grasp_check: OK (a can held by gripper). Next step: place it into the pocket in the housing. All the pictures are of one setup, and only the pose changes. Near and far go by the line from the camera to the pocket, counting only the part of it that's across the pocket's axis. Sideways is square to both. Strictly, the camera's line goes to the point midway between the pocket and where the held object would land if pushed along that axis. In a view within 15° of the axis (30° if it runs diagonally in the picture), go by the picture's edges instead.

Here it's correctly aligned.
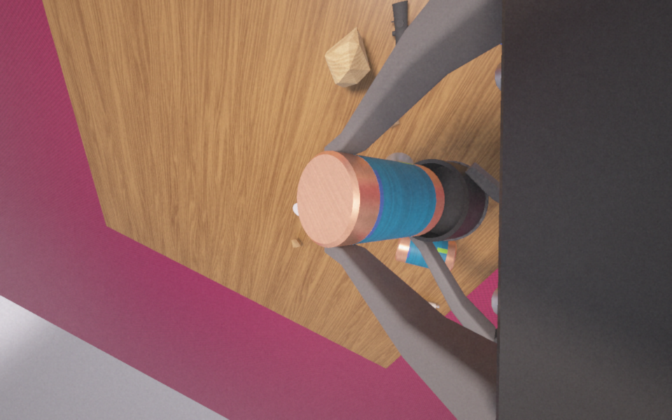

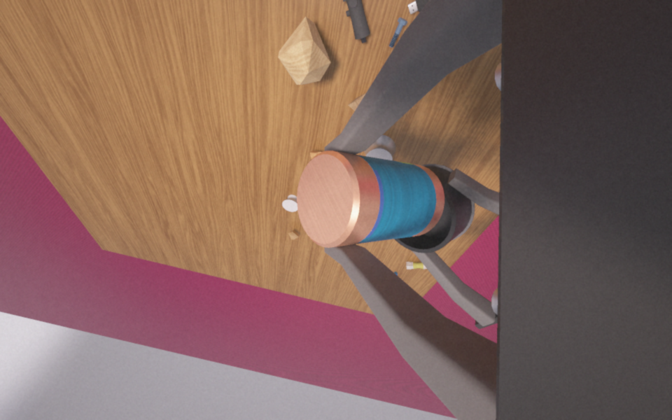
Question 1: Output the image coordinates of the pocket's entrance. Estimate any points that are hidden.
(414, 214)

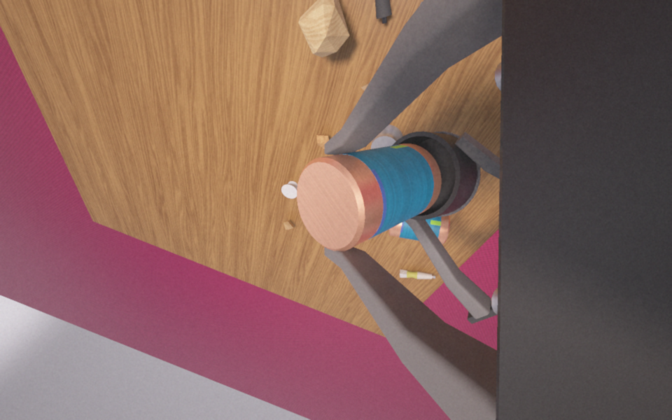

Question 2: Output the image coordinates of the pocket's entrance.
(416, 176)

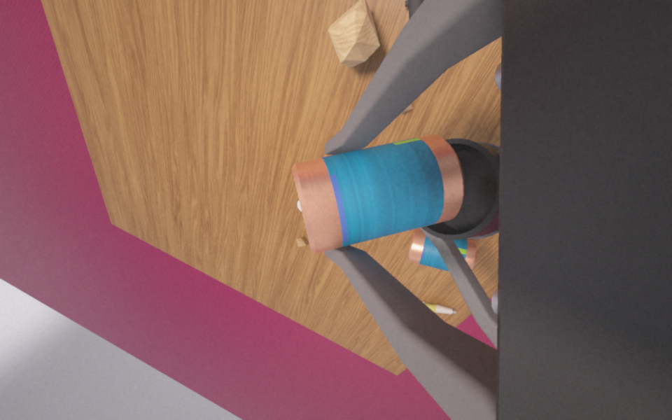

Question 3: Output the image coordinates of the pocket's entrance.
(448, 189)

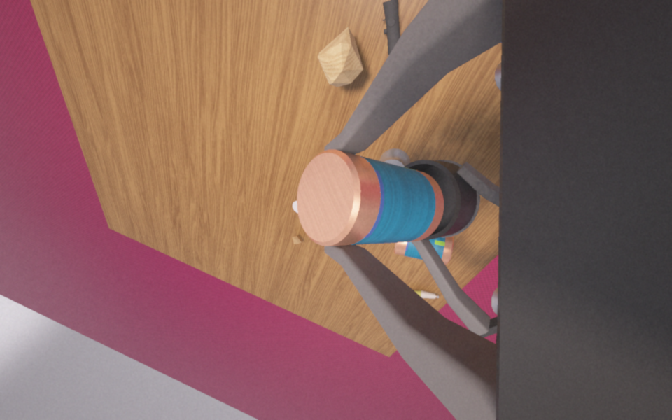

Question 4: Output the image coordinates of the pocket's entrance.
(420, 200)

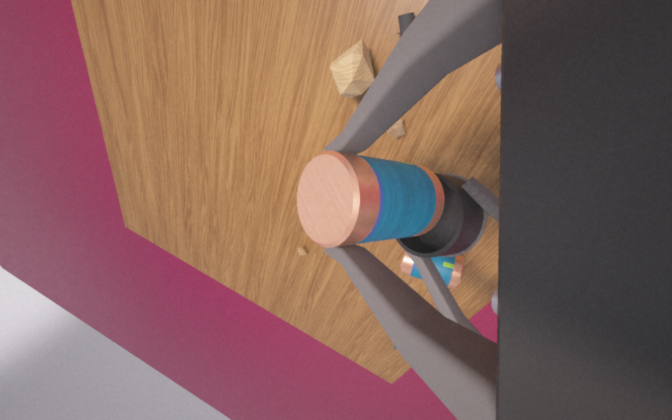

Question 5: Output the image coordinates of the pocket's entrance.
(422, 214)

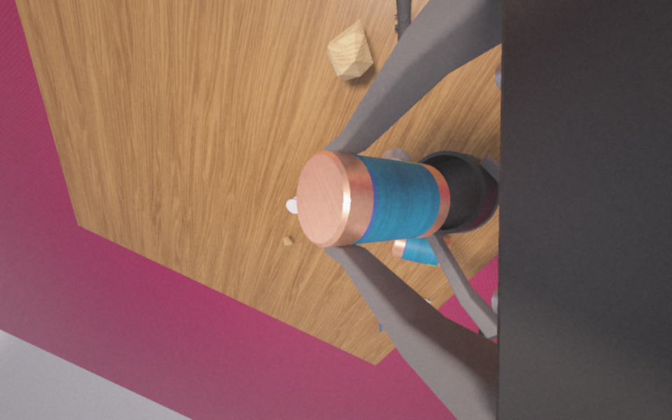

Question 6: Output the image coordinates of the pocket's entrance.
(440, 192)
